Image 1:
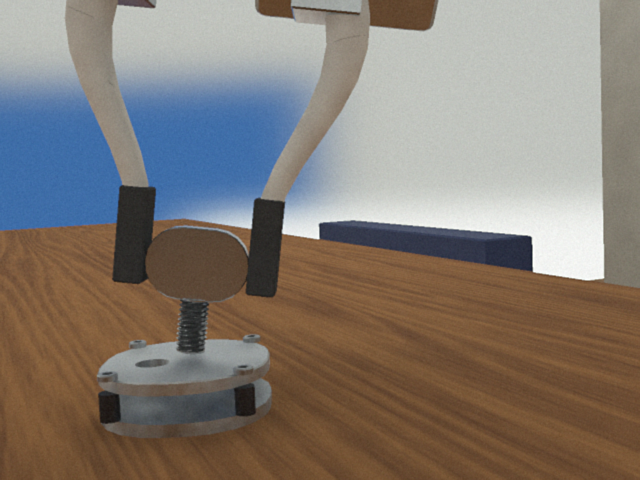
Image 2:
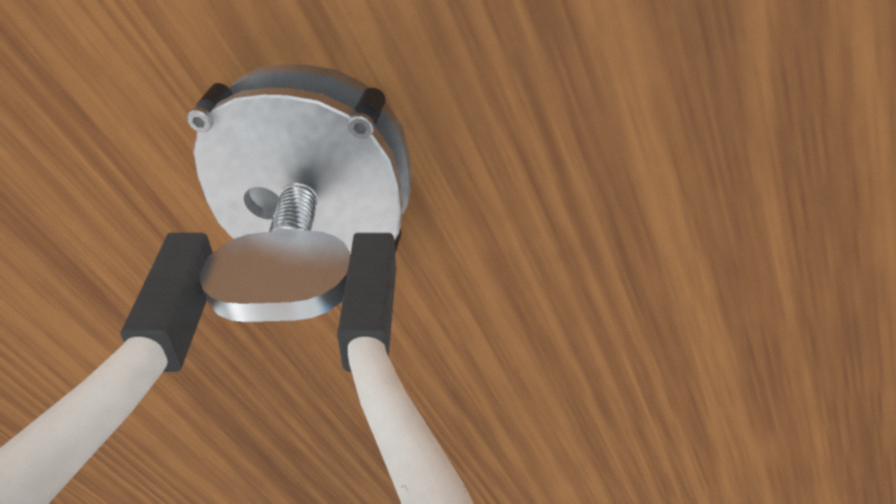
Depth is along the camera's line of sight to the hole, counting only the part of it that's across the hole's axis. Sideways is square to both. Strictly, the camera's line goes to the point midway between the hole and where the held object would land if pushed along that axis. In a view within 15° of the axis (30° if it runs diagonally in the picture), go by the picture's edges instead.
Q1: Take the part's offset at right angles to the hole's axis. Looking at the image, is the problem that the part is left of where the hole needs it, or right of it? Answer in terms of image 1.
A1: It's right of it.
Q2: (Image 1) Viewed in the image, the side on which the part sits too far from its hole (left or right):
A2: Right
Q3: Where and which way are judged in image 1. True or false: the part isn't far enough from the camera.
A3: False
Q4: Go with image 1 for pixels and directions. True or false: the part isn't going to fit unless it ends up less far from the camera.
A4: True
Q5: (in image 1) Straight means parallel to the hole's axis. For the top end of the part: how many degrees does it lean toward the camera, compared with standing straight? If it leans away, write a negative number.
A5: +2°
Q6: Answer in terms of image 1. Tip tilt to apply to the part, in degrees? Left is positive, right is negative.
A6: -8°
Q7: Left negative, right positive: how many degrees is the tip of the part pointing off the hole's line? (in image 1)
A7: -8°
